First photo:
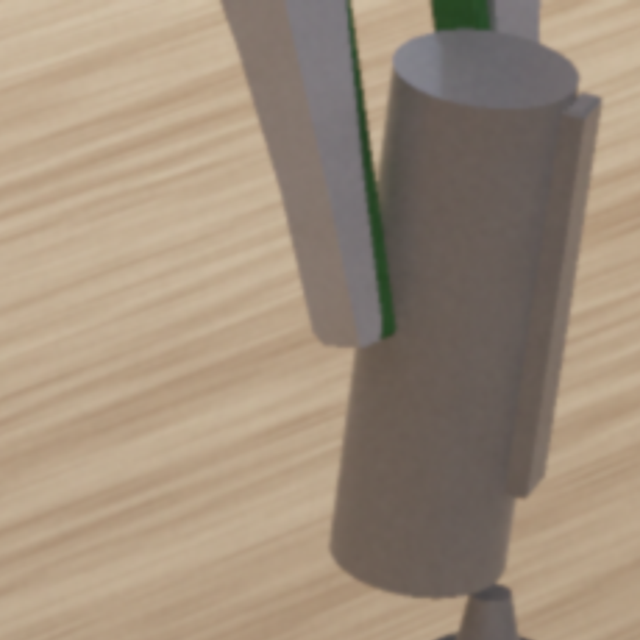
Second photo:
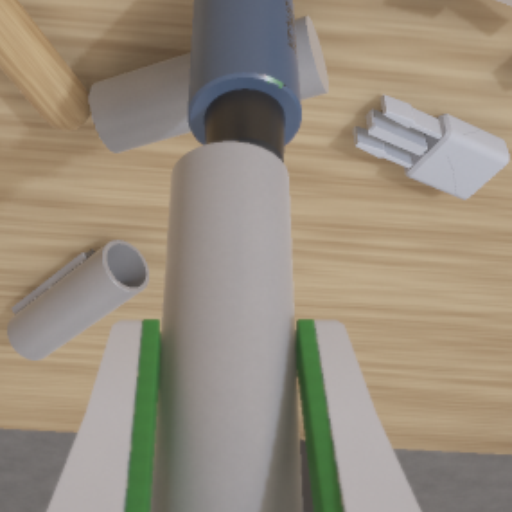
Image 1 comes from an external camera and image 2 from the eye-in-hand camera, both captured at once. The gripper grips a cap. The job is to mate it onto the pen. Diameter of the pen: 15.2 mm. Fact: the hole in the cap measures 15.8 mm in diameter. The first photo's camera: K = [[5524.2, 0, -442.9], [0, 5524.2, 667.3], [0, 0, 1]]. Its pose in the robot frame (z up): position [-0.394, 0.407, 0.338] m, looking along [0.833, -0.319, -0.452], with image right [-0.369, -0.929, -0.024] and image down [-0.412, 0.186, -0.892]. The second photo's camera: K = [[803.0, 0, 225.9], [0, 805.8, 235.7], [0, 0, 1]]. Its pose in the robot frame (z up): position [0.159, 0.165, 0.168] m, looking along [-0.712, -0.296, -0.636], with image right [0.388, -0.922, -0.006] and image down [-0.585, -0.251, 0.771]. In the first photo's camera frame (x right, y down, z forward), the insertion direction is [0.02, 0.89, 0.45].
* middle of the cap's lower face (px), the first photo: (417, 555)
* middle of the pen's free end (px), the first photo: (490, 592)
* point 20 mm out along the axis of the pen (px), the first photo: (500, 421)
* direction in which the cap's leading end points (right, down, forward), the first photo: [-0.04, 0.86, 0.52]
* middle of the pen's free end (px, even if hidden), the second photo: (245, 199)
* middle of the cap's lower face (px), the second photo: (229, 178)
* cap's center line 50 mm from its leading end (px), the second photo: (226, 490)
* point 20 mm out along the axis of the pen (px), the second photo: (246, 295)
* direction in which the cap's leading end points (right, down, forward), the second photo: [0.01, -0.83, 0.56]
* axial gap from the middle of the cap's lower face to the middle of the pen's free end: 2.7 mm
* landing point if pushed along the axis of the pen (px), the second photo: (229, 166)
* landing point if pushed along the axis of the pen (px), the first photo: (415, 578)

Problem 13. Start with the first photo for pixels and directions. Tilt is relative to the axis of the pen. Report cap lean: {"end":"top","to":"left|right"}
{"end":"top","to":"right"}

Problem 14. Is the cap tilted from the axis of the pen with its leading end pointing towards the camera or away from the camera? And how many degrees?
away, 4 deg

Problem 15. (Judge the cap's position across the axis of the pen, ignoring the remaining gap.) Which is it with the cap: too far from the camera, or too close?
Too far from the camera, 2.4 mm.

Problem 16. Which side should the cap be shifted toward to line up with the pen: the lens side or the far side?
the lens side
